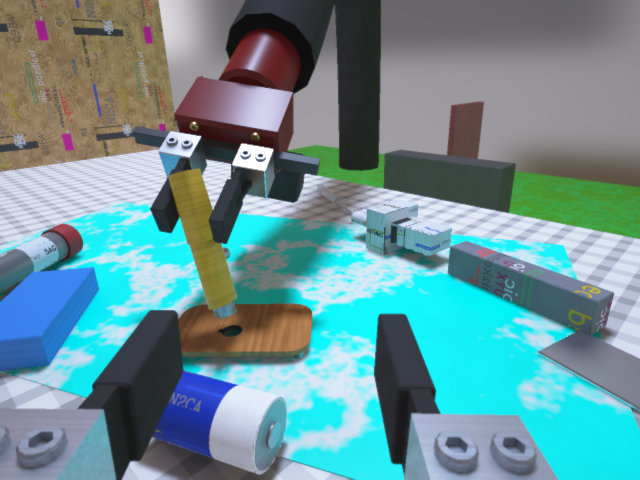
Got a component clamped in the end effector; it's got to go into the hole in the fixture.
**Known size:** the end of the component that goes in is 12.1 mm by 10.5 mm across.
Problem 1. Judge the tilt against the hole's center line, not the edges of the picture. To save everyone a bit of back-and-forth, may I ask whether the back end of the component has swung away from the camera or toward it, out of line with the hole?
Away
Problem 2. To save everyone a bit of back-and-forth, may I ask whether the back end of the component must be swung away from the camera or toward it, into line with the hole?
Toward
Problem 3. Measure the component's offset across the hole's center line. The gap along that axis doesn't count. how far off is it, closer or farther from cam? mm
closer, 1.9 mm
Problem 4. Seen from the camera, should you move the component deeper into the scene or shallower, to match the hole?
Deeper
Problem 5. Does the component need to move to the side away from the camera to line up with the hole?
Yes
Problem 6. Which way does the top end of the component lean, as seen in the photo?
Left
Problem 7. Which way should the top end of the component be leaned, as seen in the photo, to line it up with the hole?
Right
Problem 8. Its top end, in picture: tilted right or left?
left
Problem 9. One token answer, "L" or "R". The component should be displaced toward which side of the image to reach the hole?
R
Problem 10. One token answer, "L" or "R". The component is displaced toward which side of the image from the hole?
L
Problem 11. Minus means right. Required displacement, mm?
-1.6 mm
